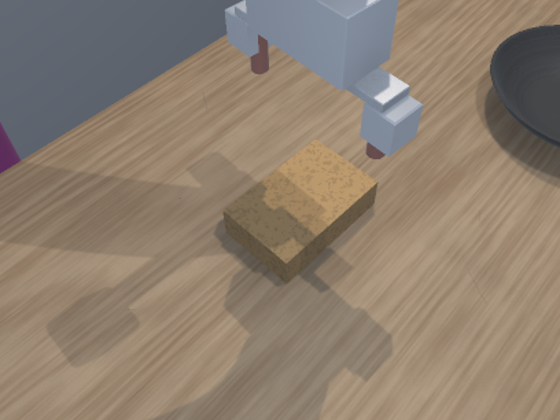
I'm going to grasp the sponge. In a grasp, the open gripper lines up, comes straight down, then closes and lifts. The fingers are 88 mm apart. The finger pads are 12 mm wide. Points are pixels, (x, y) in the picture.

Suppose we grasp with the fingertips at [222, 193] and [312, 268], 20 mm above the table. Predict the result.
It's held firmly, and lifts cleanly.
